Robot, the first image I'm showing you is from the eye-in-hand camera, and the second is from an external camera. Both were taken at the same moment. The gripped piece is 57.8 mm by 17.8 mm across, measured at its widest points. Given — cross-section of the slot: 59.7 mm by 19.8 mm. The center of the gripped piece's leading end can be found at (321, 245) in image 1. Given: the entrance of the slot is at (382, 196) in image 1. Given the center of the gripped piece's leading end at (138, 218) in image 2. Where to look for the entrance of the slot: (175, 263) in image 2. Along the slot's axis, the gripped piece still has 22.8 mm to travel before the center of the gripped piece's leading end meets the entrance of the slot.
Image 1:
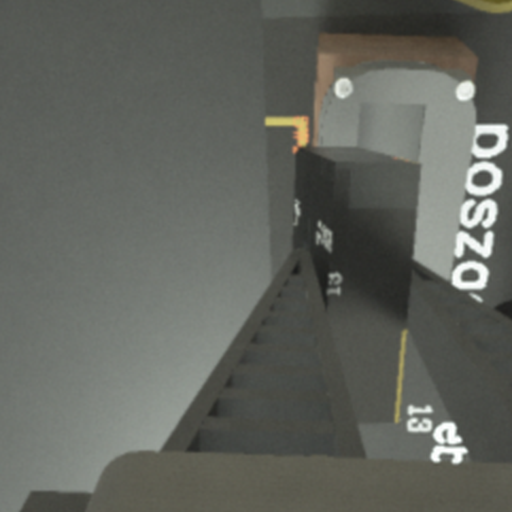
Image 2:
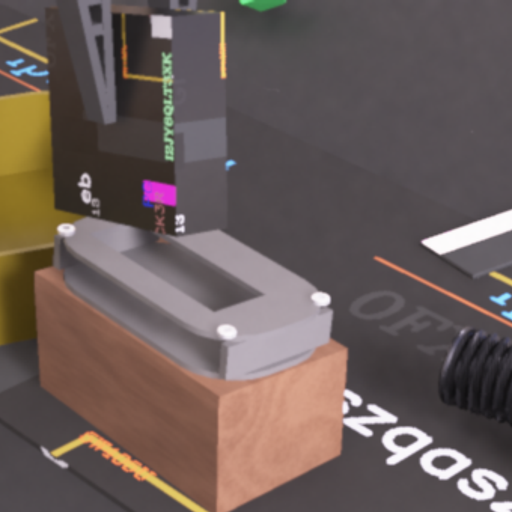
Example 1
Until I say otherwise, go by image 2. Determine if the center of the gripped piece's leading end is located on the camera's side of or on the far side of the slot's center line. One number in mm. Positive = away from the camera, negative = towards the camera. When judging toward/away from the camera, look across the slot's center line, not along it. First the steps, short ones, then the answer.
Image 2: leading end at (138, 218), slot at (175, 263)
Image 1: leading end at (321, 245), slot at (382, 196)
Let g be the gap along the axis, d the offset away from image 2's camera, and s the offset to the right in image 2
s ≈ -11.5 mm
In image 2 it looks 11.9 mm out along the axis: 0.89 g + 0.45 d + 0.01 s = 11.9
In image 1 it looks -21.7 mm across the axis (right is positive): 0.92 d + 0.4 s = -21.7
Solving: g = 22.9 mm, d = -18.6 mm
=> -18.6
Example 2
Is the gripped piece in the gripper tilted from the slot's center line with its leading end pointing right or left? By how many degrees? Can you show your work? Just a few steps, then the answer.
Leading end at (138, 218)
50 mm back along its center line: (132, 37)
If it were straight, that would be at (147, 47)
The difference has a component of 16.4 px left
At about 3.7 px/mm, that's 16.4 / 3.7 = 4.4 mm
Its tail end leans asin(4.4 / 50) = 5° that way, so its leading end points right
=> 5 deg right
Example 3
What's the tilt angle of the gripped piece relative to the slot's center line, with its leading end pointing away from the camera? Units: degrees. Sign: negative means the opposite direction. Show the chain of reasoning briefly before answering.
If it were straight, the gripped piece would be seen about 65° from end-on
It's seen about 79° from end-on
Its tail end leans 79 - 65 = 14° away from the camera, so its leading end points towards the camera
=> -14
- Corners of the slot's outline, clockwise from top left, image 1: (360, 102), (426, 104), (402, 278), (344, 277)
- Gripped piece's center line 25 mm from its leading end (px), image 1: (338, 264)
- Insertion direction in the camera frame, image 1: [0.01, -0.48, 0.88]
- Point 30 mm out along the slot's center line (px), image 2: (181, 170)
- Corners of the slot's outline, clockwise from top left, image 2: (89, 233), (139, 219), (265, 294), (214, 312)
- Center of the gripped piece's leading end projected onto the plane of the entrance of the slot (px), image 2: (134, 289)
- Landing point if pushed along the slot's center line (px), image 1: (317, 214)
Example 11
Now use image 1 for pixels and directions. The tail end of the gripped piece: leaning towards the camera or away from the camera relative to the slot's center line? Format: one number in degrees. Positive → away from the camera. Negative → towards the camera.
-12
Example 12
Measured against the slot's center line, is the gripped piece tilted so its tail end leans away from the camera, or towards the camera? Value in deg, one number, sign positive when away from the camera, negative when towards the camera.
-12
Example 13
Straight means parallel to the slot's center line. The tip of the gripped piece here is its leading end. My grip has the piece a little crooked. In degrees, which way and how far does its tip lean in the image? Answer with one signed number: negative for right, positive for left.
10°
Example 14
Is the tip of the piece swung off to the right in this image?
No.
